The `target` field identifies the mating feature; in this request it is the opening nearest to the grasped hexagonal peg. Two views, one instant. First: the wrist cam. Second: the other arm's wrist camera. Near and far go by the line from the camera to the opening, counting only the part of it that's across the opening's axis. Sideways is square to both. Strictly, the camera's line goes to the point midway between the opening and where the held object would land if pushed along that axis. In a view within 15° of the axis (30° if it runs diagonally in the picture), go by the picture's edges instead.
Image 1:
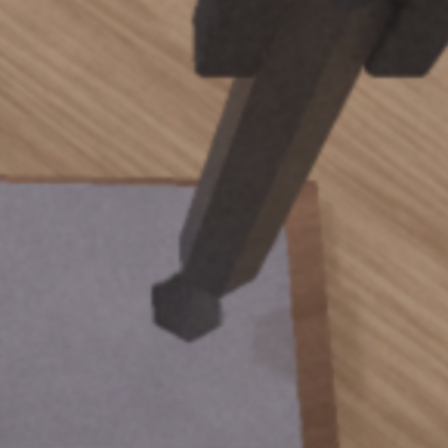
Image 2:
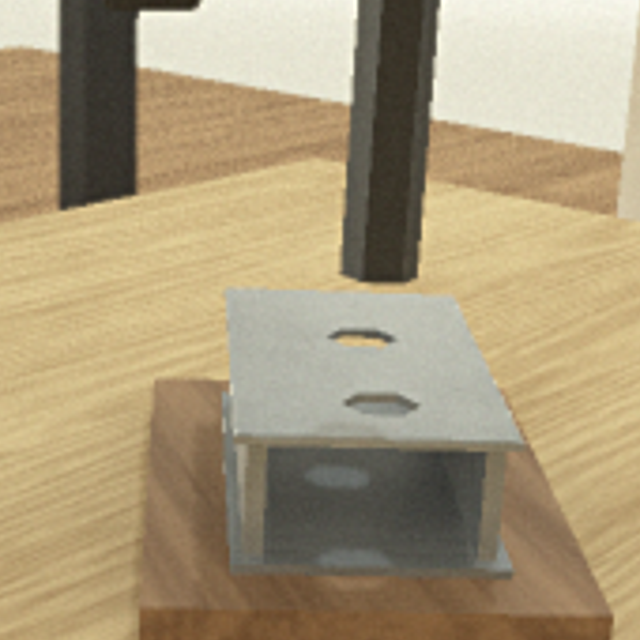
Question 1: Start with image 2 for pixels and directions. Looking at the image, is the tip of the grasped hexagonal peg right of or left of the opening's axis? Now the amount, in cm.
0.2 cm left
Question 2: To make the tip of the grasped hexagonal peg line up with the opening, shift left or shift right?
Right
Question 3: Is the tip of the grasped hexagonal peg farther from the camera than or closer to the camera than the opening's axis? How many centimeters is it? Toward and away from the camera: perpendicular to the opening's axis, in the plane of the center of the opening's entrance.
0.0 cm
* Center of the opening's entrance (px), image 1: (187, 304)
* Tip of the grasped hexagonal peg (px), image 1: (217, 258)
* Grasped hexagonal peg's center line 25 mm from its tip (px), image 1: (257, 163)
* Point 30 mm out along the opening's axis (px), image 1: (235, 212)
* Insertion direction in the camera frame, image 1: [-0.04, 0.28, 0.96]
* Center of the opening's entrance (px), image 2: (381, 404)
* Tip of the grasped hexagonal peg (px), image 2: (378, 276)
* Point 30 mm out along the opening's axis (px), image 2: (393, 209)
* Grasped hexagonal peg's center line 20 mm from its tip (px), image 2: (388, 140)
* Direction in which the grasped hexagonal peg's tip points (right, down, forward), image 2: [-0.07, 0.93, 0.35]
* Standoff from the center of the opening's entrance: 2.0 cm
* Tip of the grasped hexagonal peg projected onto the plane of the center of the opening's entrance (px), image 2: (370, 403)
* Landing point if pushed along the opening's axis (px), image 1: (187, 314)
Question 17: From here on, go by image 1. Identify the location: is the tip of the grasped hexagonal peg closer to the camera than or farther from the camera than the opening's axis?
Closer
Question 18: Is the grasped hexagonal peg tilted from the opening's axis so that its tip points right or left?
Right
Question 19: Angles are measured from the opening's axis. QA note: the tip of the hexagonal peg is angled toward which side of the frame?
Right
